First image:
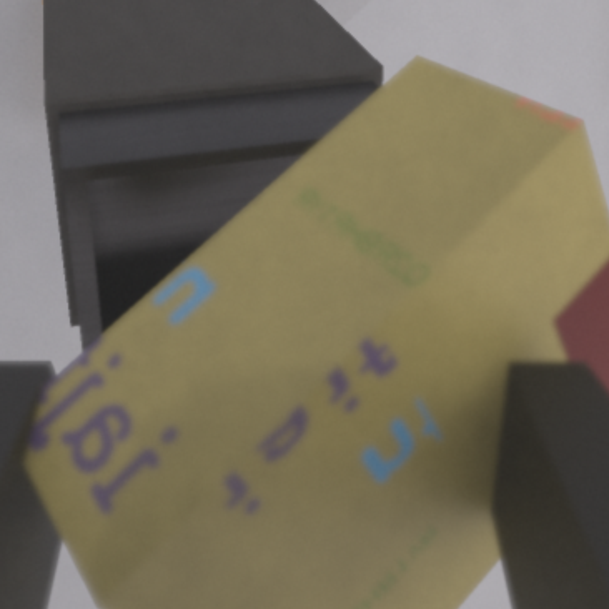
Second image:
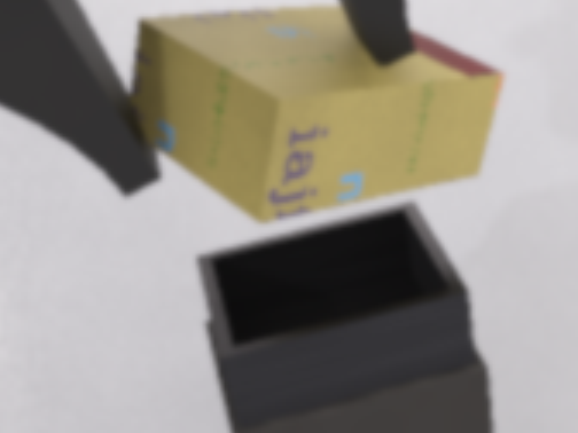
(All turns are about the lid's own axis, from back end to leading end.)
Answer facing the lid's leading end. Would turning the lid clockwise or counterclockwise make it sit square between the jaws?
Counterclockwise
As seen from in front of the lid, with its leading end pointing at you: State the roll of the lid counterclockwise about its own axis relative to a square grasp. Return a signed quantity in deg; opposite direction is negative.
-28
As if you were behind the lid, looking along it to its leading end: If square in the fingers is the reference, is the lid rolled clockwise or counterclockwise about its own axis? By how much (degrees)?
28° counterclockwise
